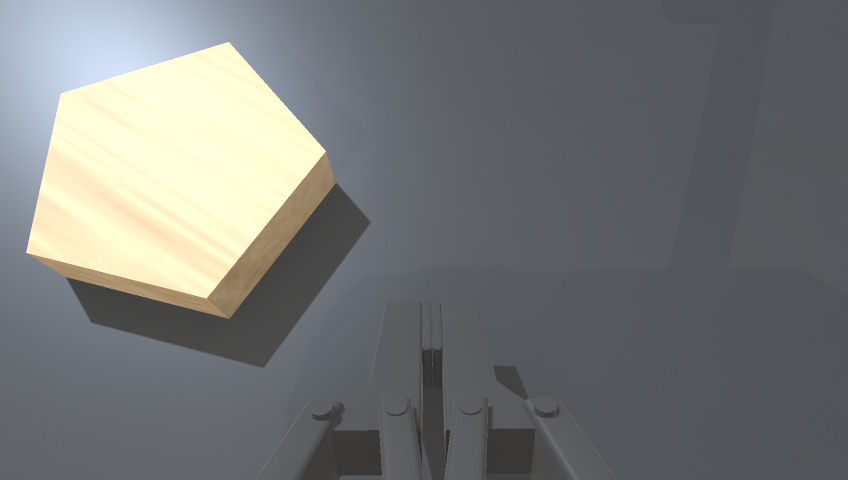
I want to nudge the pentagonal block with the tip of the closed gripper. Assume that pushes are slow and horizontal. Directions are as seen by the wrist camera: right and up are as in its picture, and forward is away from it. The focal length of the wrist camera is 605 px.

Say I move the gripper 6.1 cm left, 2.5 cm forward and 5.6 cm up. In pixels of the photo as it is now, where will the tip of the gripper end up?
[231, 129]

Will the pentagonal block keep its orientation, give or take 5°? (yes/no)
no
